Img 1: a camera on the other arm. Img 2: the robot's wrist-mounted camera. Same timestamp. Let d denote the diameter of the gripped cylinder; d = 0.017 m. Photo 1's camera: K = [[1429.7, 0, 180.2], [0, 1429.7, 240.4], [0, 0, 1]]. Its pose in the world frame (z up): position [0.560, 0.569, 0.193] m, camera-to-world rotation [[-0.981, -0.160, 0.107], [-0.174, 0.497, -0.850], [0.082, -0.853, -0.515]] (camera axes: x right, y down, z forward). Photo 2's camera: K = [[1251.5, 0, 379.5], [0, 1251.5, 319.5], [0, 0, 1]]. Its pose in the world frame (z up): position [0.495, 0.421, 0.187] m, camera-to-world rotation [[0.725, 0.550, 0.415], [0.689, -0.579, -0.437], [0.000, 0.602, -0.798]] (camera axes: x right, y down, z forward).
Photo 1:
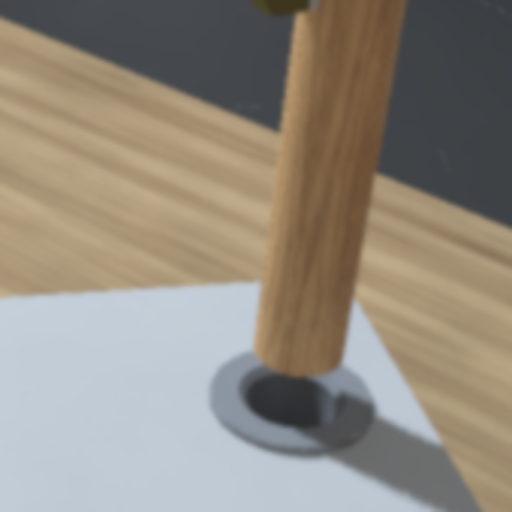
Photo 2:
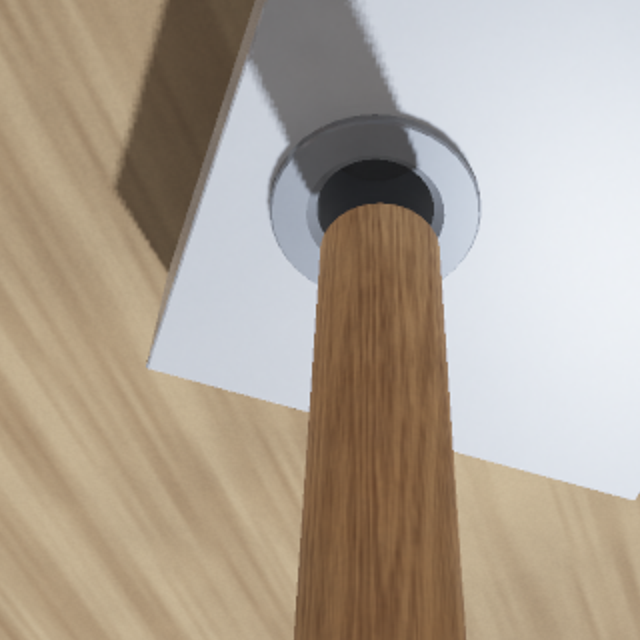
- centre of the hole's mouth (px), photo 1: (292, 394)
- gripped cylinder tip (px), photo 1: (298, 349)
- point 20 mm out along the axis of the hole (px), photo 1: (305, 307)
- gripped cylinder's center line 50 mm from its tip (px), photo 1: (335, 106)
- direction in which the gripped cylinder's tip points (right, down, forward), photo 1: [-0.08, 0.85, 0.52]
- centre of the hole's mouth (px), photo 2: (375, 215)
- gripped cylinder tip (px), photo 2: (379, 254)
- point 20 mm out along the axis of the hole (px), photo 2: (374, 294)
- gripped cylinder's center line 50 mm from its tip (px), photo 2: (379, 511)
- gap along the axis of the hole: 0.0111 m
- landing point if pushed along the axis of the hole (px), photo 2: (379, 212)
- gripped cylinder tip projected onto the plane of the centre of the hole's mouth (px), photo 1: (291, 397)
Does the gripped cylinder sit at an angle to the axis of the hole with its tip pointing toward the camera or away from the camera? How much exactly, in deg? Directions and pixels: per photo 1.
0 deg
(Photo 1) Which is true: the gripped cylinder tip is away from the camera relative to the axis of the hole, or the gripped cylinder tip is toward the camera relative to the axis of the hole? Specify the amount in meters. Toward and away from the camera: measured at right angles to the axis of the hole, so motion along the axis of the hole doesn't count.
toward, 0.0009 m
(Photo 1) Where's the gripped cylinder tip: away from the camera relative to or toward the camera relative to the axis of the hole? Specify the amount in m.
toward, 0.0009 m
